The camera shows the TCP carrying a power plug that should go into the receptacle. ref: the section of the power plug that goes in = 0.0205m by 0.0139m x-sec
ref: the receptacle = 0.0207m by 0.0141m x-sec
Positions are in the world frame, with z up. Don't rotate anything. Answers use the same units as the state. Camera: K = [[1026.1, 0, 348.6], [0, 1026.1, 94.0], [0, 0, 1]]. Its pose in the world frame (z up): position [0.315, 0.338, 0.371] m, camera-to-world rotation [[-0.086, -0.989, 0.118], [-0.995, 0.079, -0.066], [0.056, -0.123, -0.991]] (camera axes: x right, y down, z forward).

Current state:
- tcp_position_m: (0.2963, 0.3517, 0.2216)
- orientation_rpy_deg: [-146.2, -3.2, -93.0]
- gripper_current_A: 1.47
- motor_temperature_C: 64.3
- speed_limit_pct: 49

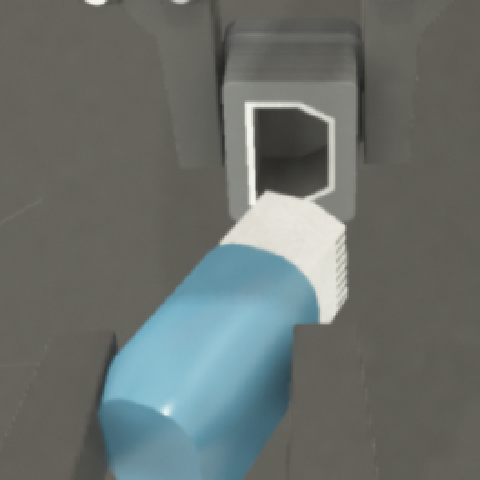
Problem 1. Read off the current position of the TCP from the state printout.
(0.2963, 0.3517, 0.2216)
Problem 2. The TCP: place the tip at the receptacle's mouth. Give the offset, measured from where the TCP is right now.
(0.0173, 0.0014, -0.0223)
